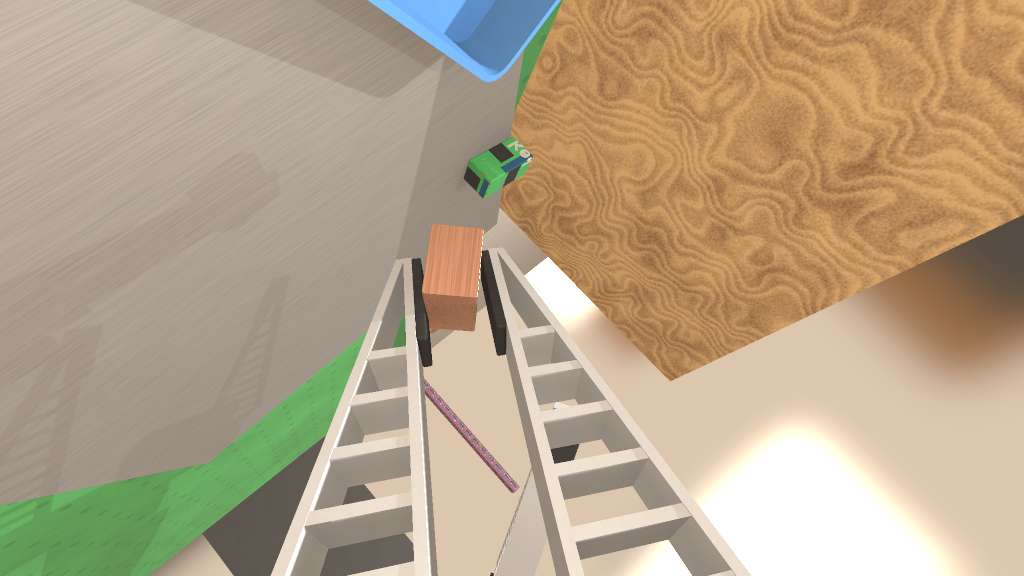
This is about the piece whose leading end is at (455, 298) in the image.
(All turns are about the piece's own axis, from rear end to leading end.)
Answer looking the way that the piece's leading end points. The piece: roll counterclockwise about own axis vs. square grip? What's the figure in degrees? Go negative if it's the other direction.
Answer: -13.0

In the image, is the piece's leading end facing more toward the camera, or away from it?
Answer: away

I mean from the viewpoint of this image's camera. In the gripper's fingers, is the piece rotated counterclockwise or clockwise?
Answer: clockwise
